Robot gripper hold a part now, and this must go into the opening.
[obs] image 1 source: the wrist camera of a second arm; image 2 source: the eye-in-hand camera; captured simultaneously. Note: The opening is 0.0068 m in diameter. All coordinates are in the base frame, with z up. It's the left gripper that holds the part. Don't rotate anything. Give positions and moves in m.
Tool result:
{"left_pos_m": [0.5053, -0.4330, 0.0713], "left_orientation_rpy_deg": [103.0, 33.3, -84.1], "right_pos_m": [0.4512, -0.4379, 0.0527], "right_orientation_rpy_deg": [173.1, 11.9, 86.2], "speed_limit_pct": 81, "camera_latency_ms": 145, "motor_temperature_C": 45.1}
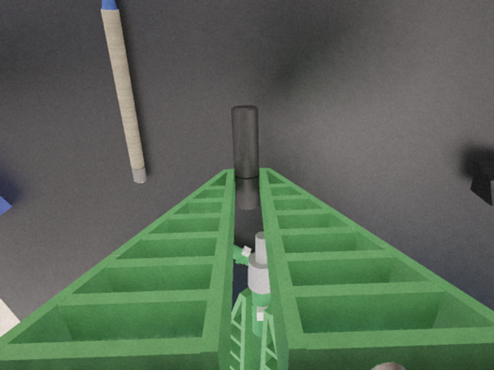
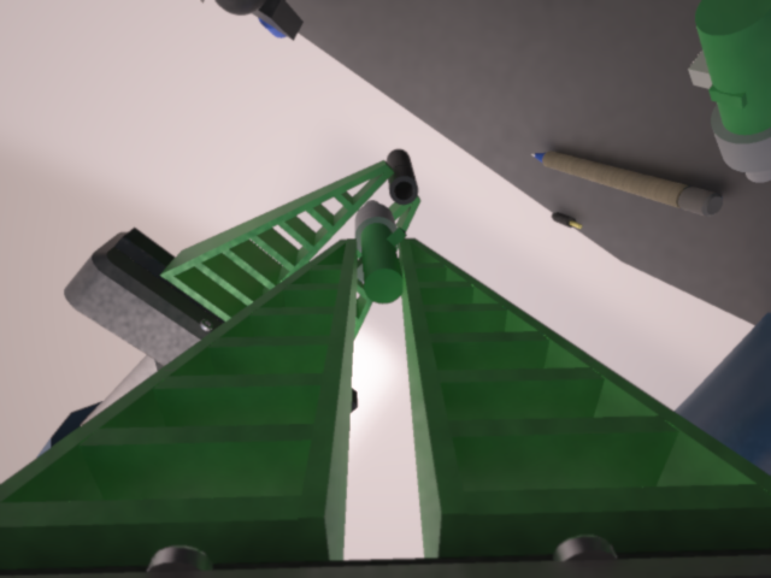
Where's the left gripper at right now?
[0.5053, -0.4330, 0.0713]
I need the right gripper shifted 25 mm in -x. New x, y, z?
[0.4262, -0.4379, 0.0527]
